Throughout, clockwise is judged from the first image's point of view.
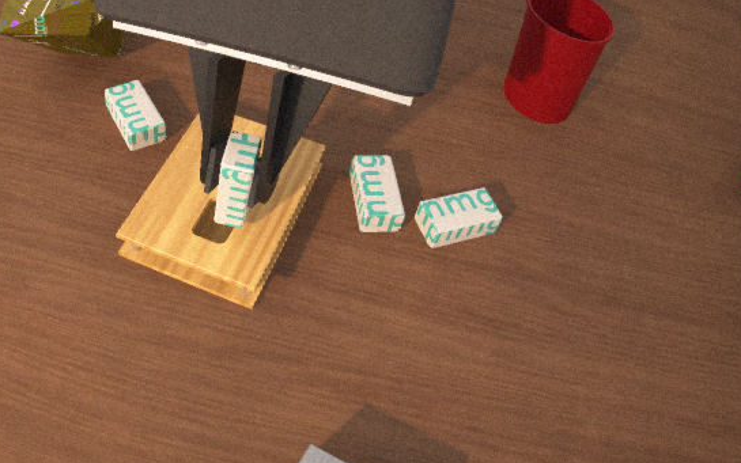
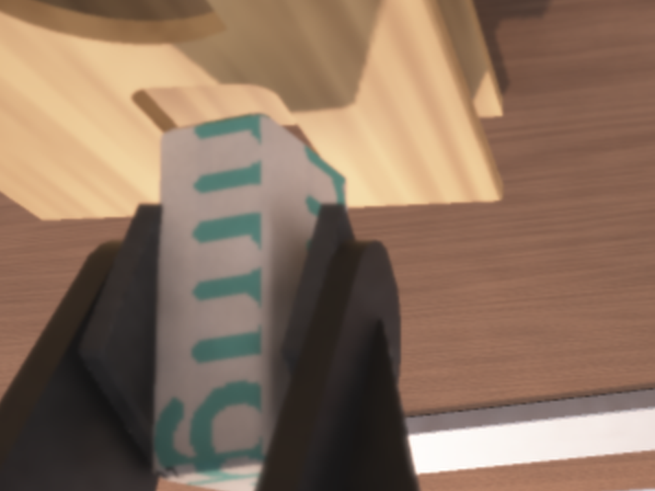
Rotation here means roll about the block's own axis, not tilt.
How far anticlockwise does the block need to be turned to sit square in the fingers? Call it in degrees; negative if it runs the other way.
-11
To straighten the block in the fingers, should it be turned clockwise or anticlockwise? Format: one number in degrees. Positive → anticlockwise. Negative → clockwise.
-11
